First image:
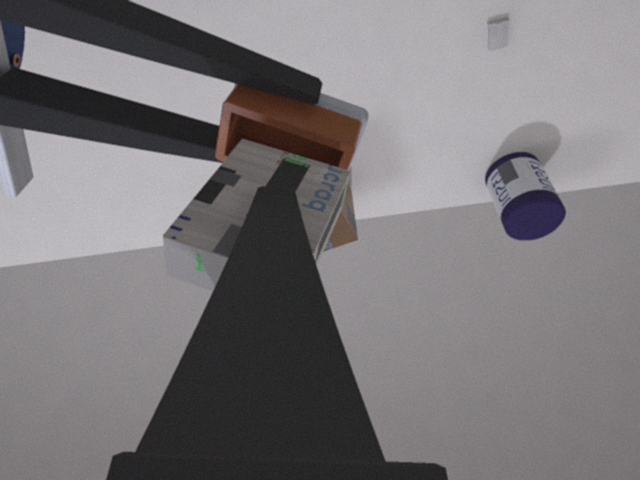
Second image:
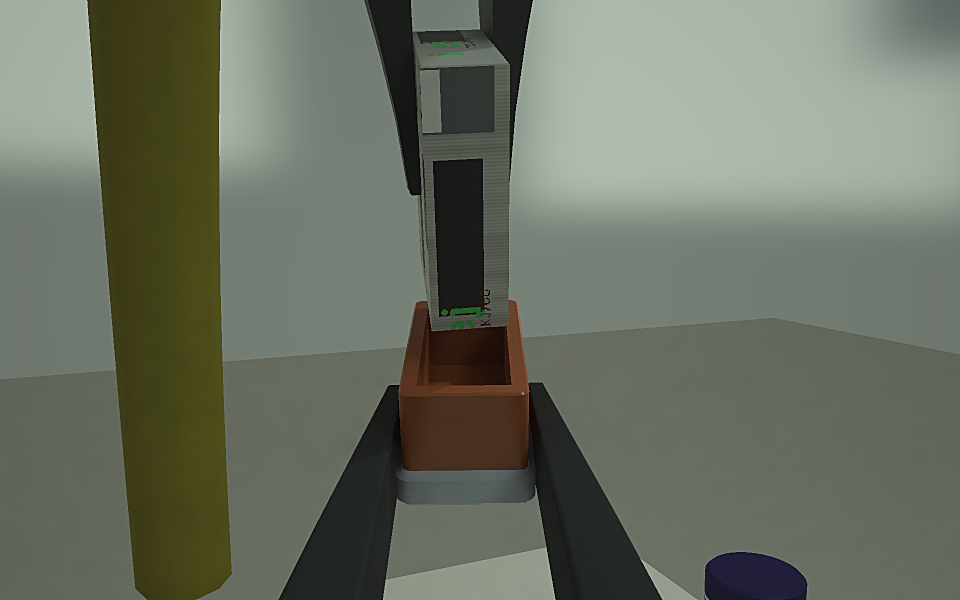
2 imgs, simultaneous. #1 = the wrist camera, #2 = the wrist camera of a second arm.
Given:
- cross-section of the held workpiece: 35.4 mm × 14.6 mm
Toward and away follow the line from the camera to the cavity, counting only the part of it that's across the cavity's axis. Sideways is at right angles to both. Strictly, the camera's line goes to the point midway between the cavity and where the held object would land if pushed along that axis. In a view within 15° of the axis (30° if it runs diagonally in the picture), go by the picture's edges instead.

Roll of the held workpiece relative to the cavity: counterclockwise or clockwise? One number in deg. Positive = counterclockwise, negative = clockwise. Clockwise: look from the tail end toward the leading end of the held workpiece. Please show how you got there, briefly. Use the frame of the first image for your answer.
Across its leading end, its midline runs from [241, 157] to [346, 189]
Matched to the cavity, that would run from [242, 152] to [344, 194]
So it's rolled about 7° counterclockwise
So: 7

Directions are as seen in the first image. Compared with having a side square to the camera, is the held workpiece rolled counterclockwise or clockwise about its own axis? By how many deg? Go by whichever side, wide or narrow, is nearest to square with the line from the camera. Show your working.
Across its leading end, its midline runs from [241, 157] to [346, 189]
Square to the camera, that would run from [245, 143] to [340, 202]
So it's rolled about 19° counterclockwise
So: 19 deg counterclockwise
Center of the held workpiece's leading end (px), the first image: [293, 173]
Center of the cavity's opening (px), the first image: [282, 153]
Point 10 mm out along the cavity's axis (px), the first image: [274, 170]
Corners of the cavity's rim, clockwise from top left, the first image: [231, 111], [344, 151], [329, 191], [224, 155]
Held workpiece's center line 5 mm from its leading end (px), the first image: [288, 182]
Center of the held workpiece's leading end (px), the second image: [460, 287]
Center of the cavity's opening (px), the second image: [465, 340]
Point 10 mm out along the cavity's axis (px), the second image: [464, 295]
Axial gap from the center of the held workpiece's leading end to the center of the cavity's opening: 9.4 mm
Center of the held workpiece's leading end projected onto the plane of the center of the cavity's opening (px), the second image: [461, 328]
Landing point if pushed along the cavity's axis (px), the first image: [300, 157]
